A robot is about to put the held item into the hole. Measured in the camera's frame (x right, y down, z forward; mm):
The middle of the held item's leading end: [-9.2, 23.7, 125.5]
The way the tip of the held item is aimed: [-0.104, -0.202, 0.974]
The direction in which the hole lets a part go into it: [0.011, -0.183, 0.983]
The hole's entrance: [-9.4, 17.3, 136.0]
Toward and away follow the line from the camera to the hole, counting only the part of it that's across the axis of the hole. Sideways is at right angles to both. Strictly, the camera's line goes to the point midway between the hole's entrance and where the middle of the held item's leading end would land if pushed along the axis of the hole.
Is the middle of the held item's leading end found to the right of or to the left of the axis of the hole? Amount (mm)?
1.3 mm right
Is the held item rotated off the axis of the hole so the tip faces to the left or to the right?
left
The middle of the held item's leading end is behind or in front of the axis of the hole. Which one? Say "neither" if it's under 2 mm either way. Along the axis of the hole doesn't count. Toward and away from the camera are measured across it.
behind
